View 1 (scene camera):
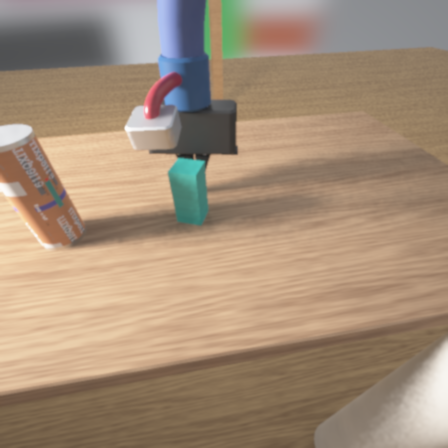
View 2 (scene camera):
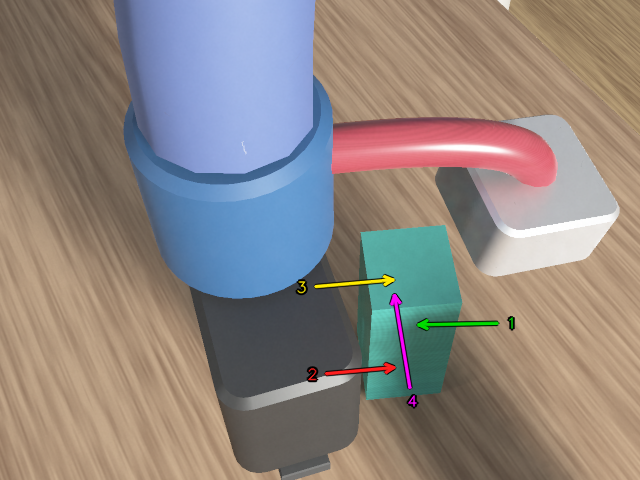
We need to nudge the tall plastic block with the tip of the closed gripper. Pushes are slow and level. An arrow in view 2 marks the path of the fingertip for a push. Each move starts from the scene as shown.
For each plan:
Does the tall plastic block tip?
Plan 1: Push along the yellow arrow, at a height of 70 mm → Yes.
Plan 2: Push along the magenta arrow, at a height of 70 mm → Yes.
